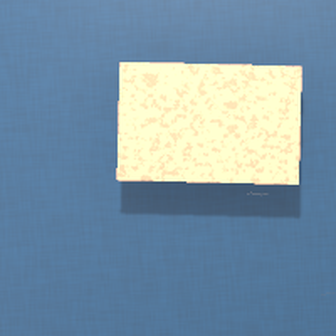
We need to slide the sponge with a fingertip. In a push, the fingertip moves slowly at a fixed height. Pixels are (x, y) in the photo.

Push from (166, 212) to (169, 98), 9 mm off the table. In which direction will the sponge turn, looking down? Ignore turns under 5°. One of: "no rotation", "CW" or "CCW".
CW
